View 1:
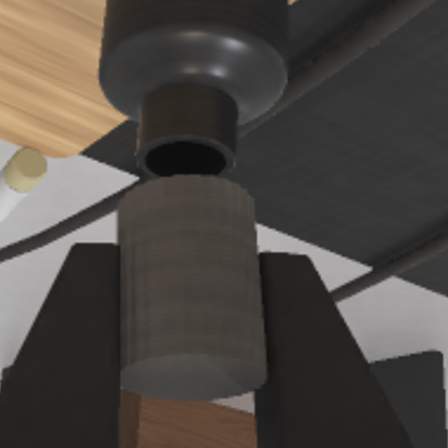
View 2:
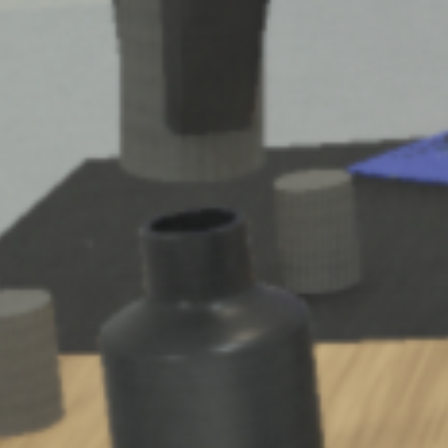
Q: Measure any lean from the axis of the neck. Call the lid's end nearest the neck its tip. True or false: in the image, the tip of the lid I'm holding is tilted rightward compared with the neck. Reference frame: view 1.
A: False
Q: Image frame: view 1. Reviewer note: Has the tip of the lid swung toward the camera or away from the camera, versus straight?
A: The tip has swung 4° away from the camera.
